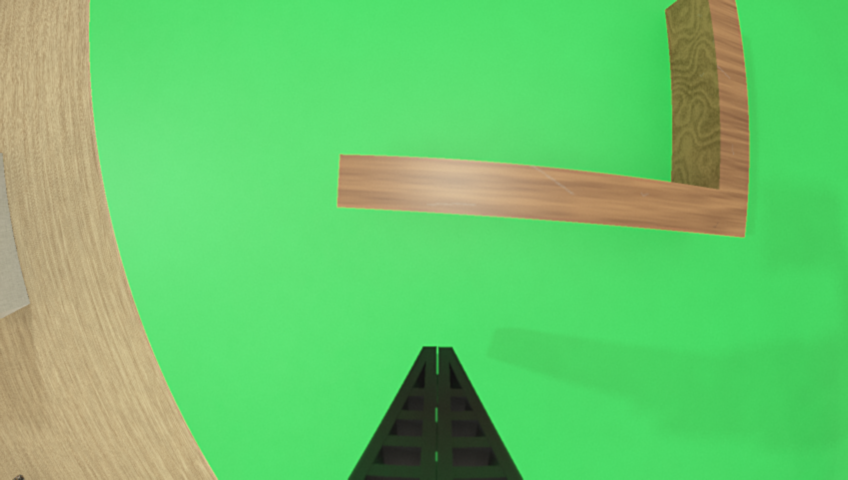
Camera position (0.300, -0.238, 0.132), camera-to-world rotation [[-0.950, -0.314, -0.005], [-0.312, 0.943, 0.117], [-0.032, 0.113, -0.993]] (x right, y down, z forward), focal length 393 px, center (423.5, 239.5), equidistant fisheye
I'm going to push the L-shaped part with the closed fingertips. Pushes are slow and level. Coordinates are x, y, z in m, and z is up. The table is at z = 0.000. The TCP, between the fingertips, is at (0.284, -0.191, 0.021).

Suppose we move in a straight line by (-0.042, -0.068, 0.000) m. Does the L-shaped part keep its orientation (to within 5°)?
Yes.
